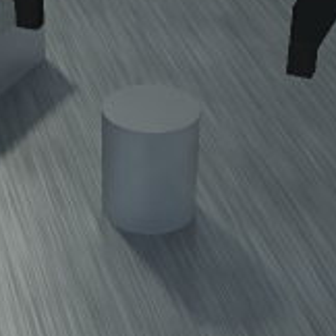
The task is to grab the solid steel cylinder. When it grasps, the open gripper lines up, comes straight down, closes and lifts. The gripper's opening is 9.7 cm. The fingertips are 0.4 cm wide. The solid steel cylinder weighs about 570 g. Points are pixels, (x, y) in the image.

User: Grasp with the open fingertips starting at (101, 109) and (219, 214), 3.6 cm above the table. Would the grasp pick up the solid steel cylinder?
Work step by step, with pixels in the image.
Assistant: Way in: clear.
The fingers overlap it by 1.5 cm from their tips.
Width at the pads: 4.0 cm
Once gripped, the pads press on it about 15° from head-on.
Weight: about 570 g
Center of mass: (149, 158), 0.6 cm horizontally from the middle of where it's gripped
The pads can hold that.
Answer: Yes
